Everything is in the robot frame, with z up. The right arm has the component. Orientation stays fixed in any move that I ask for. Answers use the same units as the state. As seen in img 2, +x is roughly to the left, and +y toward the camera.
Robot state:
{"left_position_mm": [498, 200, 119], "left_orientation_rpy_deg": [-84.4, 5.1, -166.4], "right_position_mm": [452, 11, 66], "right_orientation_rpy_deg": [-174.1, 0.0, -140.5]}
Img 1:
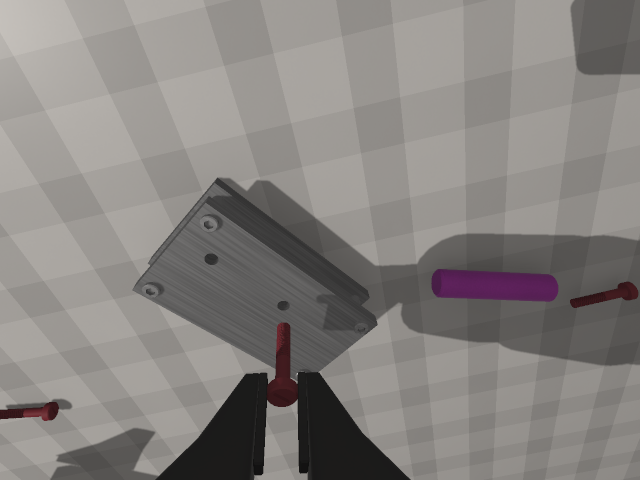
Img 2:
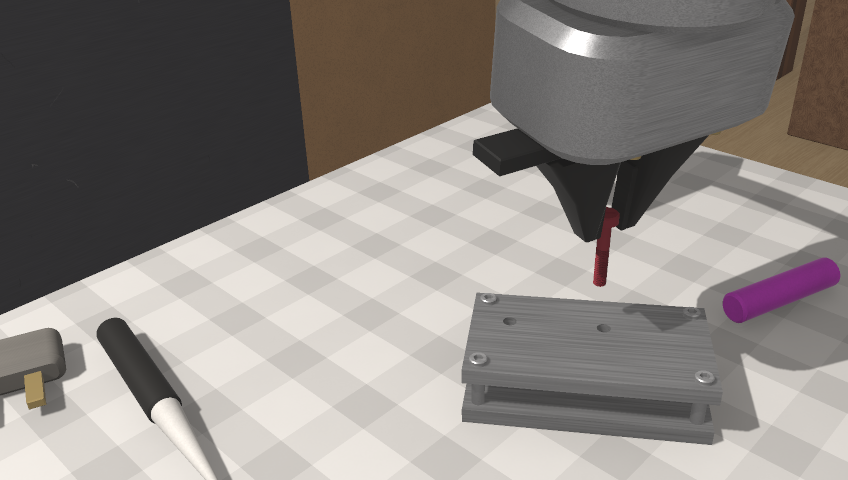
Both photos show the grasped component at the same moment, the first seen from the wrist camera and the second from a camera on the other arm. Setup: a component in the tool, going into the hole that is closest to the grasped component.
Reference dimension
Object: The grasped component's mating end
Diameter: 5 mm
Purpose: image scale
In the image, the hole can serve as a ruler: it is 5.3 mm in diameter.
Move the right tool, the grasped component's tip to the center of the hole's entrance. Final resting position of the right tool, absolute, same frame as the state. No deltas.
[449, 15, 48]
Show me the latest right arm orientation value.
[-174.1, 0.0, -140.5]
